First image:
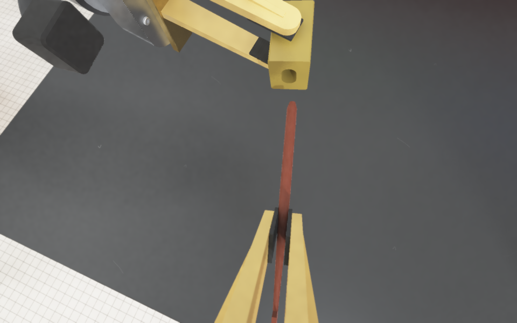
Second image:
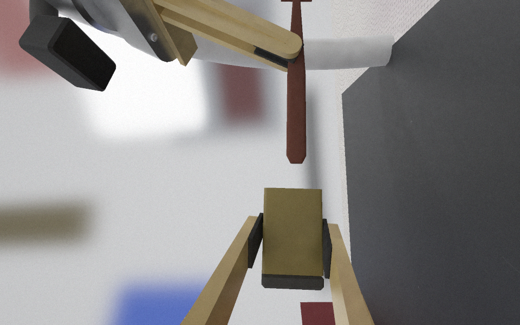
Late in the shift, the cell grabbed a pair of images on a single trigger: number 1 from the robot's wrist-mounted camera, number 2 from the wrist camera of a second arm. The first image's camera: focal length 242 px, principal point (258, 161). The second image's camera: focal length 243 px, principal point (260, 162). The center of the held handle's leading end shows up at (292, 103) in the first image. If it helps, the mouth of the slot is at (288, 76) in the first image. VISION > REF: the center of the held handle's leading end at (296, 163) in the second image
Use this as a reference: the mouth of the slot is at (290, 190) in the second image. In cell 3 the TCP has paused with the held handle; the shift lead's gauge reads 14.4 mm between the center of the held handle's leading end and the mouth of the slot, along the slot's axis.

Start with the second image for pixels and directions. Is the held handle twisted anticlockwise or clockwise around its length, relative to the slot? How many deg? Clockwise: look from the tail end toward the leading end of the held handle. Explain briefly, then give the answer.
Across its leading end, its midline runs from (290, 163) to (302, 163)
Matched to the slot, that would run from (290, 163) to (302, 163)
So it's rolled about 0°
Answer: 0°
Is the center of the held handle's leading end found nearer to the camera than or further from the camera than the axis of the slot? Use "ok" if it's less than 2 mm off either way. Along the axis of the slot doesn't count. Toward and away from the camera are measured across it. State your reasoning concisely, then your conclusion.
The second image: leading end at (296, 163), slot at (290, 190)
The first image: leading end at (292, 103), slot at (288, 76)
Let g be the gap along the axis, d the offset away from the second image's camera, and s the offset to the right in the second image
s ≈ 2.6 mm
In the second image it looks 14.0 mm out along the axis: 1.0 g - 0.1 d = 14.0
In the first image it looks 3.2 mm across the axis (right is positive): 1.0 d - 0.05 s = 3.2
Solving: g = 14.3 mm, d = 3.3 mm
Answer: Further
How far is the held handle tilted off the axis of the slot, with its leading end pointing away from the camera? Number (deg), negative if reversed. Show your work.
Leading end at (296, 163)
50 mm back along its center line: (296, 75)
If it were straight, that would be at (296, 75)
The difference has a component of 0.0 px further from the camera
At about 1.01 px/mm, that's 0.0 / 1.01 = 0.0 mm
Its tail end leans asin(0.0 / 50) = 0° that way
Answer: 0
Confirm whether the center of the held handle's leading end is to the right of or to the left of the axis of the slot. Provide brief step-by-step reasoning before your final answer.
Leading end at (296, 163), slot at (290, 190)
Gap along the axis ≈ 14.4 mm
Pushed straight in, it lands at (296, 191)
Its miss has a component of 5.4 px to the right
Scale that way ≈ 2.04 px/mm
Offset = 5.4 / 2.04 = 2.6 mm
Answer: Right
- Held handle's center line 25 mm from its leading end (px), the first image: (288, 148)
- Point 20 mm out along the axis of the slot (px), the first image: (285, 110)
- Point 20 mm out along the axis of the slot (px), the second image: (291, 150)
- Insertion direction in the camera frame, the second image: [-0.03, 0.98, -0.21]
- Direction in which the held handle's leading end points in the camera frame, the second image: [-0.03, 0.98, -0.21]
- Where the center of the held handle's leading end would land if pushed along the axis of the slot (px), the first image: (294, 79)
